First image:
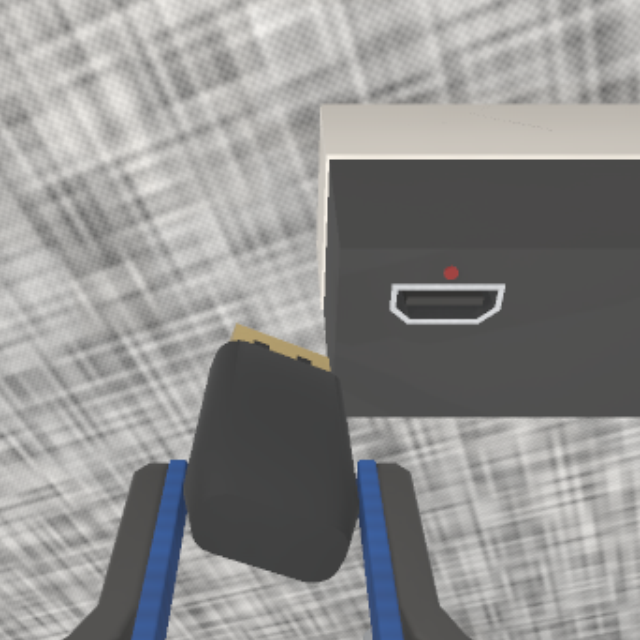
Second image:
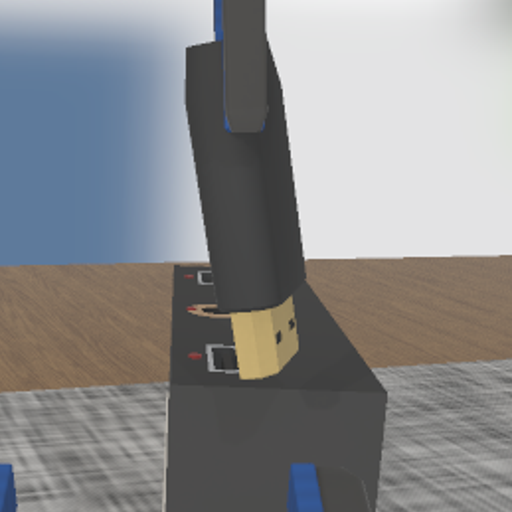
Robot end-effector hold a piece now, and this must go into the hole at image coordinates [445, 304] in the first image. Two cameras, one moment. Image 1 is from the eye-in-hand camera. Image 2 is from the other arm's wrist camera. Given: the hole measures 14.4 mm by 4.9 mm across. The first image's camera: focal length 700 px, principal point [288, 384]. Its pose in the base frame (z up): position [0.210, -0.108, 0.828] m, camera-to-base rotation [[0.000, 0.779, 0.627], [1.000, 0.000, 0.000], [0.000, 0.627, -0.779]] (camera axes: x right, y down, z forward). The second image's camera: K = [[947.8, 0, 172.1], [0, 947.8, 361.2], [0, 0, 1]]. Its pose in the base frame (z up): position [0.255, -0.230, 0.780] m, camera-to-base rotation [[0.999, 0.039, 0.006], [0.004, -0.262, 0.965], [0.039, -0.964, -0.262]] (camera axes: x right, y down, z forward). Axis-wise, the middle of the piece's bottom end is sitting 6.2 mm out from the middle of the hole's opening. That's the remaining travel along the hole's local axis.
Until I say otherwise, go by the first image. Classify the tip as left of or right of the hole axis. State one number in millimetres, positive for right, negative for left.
-24.8

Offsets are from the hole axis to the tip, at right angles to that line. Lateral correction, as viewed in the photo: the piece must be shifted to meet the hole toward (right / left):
Right

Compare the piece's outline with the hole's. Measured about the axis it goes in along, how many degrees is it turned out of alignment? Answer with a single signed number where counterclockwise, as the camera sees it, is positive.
-21.9 degrees

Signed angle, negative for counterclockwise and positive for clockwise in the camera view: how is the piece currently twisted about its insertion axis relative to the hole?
21.9°
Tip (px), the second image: [273, 362]

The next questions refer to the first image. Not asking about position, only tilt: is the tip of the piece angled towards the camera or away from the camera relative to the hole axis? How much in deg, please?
11.4 degrees away

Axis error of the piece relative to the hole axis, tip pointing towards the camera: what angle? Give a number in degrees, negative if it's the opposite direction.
-11.4
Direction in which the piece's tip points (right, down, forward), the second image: [0.16, 0.95, 0.26]
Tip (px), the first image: [277, 353]
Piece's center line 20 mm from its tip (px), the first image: [274, 424]
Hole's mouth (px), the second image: [228, 358]
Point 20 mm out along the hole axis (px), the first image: [474, 391]

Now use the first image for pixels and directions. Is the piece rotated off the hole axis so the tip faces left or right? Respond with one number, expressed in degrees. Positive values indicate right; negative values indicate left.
-2.1
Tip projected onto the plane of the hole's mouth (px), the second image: [270, 407]
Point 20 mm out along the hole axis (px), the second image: [235, 231]
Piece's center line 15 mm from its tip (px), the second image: [257, 250]
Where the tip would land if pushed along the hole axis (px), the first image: [277, 328]
